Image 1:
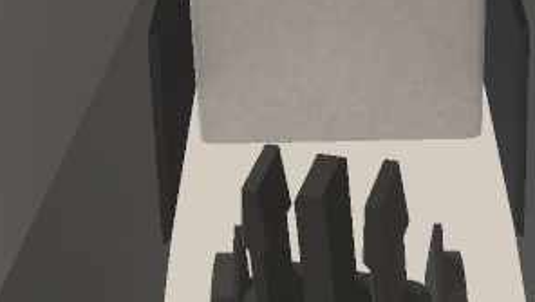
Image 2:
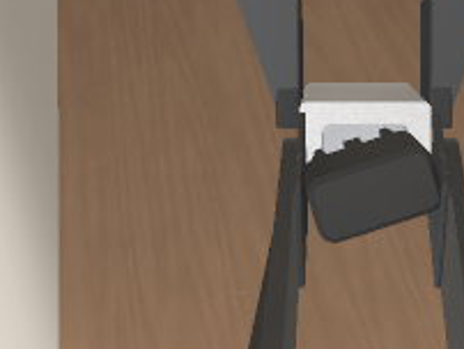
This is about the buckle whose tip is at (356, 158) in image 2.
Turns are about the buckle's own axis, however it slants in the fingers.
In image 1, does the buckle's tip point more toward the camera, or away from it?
Toward
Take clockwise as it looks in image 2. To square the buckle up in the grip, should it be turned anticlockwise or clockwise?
Clockwise
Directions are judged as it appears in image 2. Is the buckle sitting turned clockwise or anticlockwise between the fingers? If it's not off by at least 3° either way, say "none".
Anticlockwise
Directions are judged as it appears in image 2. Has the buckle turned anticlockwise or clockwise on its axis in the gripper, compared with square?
Anticlockwise
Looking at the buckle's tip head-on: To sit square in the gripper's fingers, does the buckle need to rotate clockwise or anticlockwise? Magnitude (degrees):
Anticlockwise, 17°
